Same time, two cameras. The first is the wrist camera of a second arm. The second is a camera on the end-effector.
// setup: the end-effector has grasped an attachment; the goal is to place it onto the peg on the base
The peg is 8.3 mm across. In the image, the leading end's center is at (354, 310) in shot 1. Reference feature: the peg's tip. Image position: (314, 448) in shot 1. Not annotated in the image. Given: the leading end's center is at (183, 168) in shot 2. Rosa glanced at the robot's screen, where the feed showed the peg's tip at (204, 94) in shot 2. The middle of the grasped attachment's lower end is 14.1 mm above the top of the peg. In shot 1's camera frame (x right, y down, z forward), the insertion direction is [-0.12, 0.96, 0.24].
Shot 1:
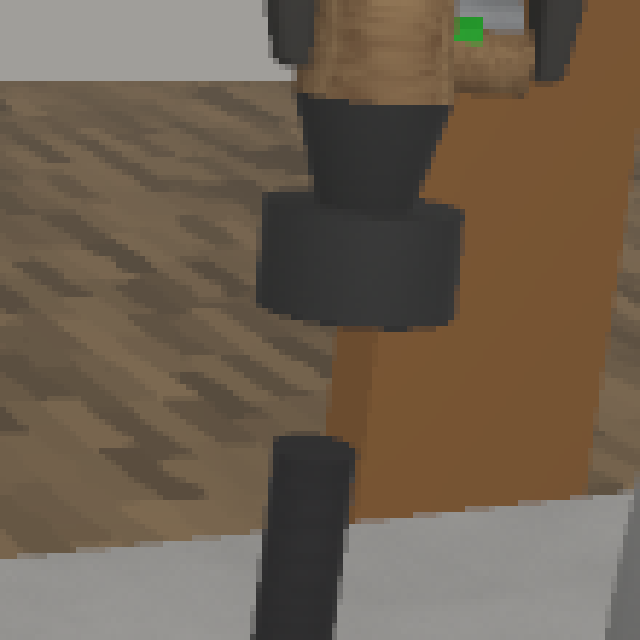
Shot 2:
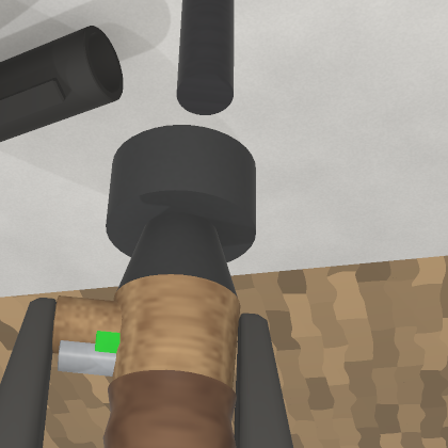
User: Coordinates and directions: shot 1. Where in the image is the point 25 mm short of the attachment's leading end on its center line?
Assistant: (377, 54)
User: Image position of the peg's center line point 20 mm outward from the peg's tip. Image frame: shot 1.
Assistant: (337, 252)
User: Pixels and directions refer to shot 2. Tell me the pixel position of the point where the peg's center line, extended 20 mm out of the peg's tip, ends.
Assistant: (201, 199)
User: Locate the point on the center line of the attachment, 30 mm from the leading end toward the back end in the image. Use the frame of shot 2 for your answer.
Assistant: (172, 371)
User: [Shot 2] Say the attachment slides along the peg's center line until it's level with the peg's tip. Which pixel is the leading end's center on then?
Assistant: (187, 97)
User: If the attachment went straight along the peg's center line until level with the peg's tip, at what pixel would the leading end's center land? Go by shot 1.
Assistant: (338, 446)
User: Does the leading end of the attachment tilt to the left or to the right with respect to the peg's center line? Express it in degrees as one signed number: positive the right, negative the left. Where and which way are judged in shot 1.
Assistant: 1.8
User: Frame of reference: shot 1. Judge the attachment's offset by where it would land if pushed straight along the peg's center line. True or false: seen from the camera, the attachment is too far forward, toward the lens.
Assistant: False
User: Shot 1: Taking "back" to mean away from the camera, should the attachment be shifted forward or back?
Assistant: forward
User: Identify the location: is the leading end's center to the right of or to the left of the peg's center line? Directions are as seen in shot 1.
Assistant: right
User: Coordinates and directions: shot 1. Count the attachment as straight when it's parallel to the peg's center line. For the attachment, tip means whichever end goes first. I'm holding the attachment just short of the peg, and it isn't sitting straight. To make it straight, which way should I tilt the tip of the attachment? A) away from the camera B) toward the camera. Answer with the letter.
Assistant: A
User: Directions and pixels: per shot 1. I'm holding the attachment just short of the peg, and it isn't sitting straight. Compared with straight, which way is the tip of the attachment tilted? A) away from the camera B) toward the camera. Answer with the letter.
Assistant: B
